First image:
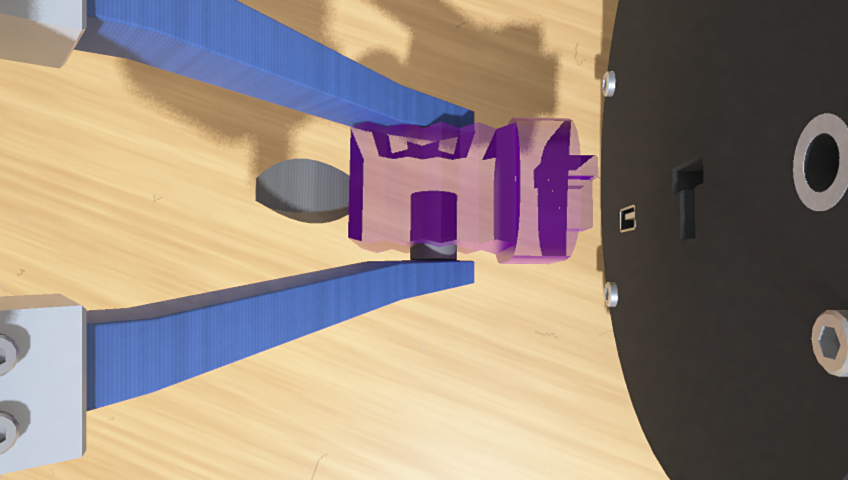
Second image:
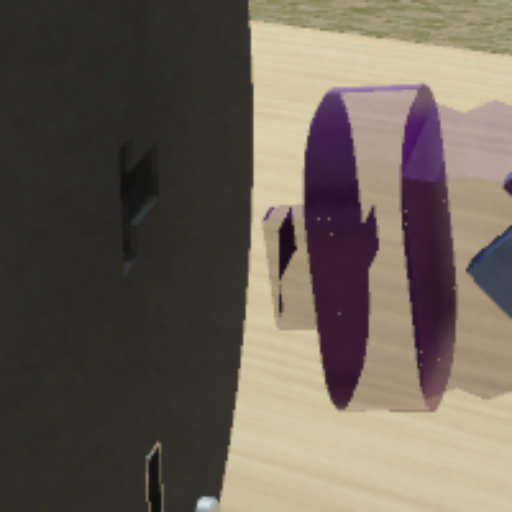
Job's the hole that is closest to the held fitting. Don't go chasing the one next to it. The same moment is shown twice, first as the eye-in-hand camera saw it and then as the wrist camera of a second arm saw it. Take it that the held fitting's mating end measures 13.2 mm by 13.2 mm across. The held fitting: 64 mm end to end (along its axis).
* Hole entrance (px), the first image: [687, 201]
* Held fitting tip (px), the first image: [588, 196]
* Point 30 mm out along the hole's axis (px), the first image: [520, 202]
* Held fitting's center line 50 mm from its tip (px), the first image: [331, 193]
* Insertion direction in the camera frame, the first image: [1.00, 0.00, -0.08]
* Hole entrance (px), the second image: [140, 190]
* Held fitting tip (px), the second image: [281, 250]
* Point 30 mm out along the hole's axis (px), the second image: [407, 206]
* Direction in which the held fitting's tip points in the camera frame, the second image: [-0.92, 0.02, 0.39]
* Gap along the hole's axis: 16 mm
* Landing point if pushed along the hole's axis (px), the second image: [138, 240]
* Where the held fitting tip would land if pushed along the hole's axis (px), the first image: [676, 196]
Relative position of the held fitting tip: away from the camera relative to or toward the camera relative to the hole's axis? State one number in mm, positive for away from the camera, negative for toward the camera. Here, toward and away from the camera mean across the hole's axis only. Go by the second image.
0
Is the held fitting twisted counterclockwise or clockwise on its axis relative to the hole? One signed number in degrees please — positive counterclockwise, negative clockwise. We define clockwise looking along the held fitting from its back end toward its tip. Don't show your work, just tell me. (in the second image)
3
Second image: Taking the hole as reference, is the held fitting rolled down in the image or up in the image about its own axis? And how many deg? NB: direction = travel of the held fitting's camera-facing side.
Down, 3°
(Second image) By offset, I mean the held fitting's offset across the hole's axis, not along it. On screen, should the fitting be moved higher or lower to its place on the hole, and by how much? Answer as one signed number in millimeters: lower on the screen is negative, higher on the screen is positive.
+6 mm
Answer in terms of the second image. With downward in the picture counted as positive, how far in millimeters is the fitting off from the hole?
+6 mm
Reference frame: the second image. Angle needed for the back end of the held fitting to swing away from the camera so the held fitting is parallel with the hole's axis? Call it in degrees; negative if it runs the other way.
2
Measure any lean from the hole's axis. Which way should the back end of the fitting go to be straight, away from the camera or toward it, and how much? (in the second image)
Away from the camera, 2 degrees.
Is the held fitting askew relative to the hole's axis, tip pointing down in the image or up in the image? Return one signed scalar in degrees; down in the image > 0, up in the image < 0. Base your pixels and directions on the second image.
5
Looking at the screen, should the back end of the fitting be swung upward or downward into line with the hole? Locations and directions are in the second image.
downward
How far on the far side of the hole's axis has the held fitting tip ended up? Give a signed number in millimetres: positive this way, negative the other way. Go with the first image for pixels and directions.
6
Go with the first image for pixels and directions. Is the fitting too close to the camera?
No.
